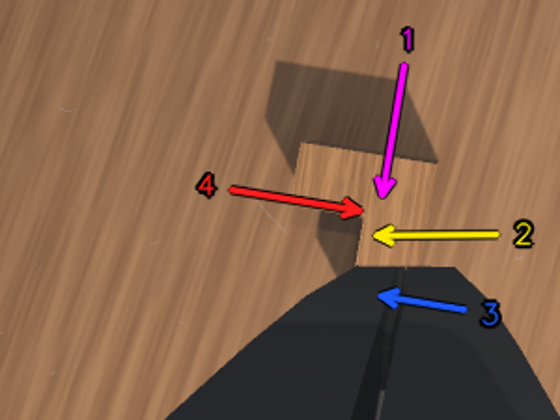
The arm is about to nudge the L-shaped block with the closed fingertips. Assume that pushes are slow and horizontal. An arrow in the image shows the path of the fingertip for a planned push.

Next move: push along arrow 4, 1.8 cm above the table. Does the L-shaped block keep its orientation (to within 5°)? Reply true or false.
false
